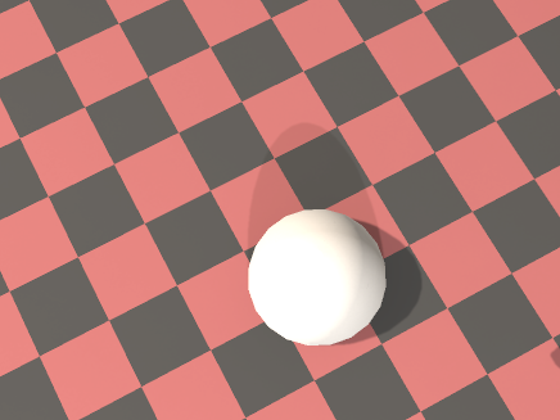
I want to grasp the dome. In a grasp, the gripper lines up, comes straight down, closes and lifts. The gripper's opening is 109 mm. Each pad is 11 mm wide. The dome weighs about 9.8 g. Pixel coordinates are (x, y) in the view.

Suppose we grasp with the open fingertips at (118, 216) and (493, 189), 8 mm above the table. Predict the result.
A finger catches its edge, and pushes it aside.
